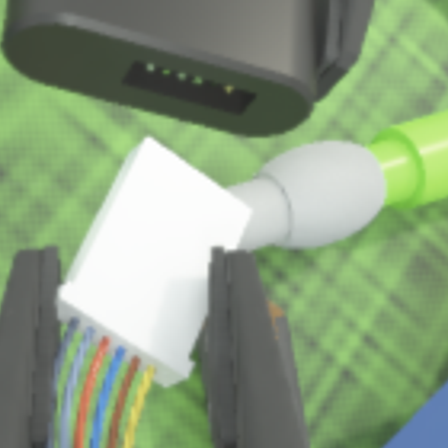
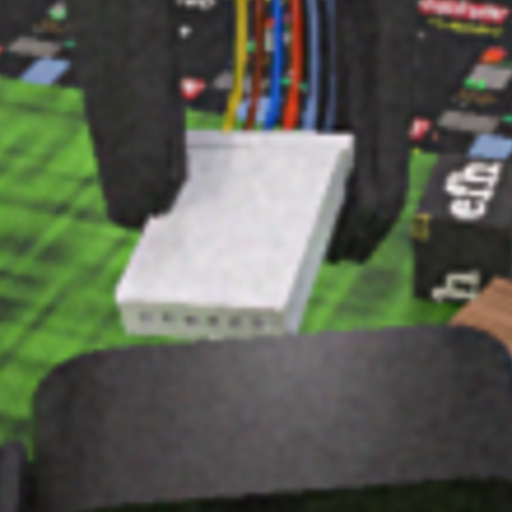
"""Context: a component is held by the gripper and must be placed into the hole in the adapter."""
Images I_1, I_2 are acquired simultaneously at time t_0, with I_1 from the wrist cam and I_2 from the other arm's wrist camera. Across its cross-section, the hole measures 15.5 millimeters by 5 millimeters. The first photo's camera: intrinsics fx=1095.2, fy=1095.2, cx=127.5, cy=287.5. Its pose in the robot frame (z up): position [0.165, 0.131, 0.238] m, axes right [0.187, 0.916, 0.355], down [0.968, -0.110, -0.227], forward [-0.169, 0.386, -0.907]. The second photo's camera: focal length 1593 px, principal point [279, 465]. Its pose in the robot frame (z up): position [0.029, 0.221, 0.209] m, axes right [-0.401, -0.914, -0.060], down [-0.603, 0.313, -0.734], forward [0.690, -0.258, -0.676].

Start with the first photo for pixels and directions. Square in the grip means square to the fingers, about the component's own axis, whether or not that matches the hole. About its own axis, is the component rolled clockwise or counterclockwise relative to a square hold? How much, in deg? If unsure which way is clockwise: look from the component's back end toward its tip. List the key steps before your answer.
Across its tip, its midline runs from [139, 142] to [241, 214]
Square in the fingers, that would run from [131, 159] to [252, 199]
So it's rolled about 29° clockwise
Answer: Clockwise, 29 deg

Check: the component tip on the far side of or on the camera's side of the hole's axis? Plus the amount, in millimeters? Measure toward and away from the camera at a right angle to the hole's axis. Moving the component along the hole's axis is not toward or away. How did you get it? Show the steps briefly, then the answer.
The first photo: tip at [191, 179], hole at [189, 89]
The second photo: tip at [202, 321], hole at [233, 387]
Let g be the gap along the axis, d the offset away from the first photo's camera, and s the offset to the right in the first photo
s ≈ 0.8 mm
In the first photo it looks 10.3 mm out along the axis: 0.82 g + 0.57 d = 10.3
In the second photo it looks 5.8 mm out along the axis: 0.74 g - 0.62 d + 0.26 s = 5.8
Solving: g = 10.3 mm, d = 3.3 mm
Answer: Far side, 3.3 mm

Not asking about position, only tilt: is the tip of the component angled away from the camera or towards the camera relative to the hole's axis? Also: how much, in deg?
Away, 6 deg

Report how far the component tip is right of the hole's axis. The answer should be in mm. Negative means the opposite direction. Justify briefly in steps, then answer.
Tip at [191, 179], hole at [189, 89]
Gap along the axis ≈ 10.3 mm
Pushed straight in, it lands at [195, 104]
Its miss has a component of 7.0 px right
Scale that way ≈ 8.43 px/mm
Offset = 7.0 / 8.43 = 0.8 mm
Answer: 0.8

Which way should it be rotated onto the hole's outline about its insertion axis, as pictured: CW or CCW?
CCW

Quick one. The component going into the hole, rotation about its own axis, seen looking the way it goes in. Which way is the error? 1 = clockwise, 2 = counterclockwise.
1
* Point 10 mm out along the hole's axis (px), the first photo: [185, 162]
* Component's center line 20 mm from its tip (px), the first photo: [125, 319]
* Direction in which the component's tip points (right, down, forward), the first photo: [0.38, -0.80, 0.46]
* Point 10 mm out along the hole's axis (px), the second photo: [224, 299]
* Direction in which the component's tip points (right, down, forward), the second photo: [-0.24, 0.73, -0.63]
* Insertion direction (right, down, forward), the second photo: [0.09, 0.77, -0.64]
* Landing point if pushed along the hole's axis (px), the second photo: [210, 412]

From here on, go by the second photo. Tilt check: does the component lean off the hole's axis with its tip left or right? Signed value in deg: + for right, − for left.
-19

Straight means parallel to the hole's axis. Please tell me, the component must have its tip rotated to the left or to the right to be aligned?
To the right.
